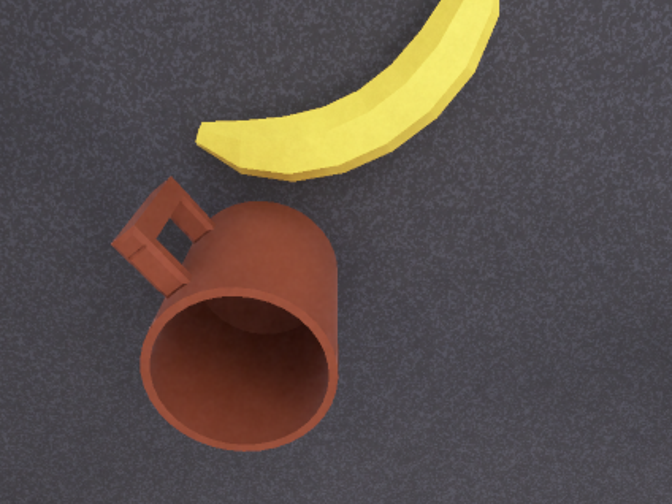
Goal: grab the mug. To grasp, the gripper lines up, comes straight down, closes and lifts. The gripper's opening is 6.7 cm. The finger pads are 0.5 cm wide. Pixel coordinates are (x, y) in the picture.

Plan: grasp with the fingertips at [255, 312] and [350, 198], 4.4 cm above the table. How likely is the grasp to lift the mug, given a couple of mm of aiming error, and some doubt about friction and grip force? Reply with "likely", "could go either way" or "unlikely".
likely
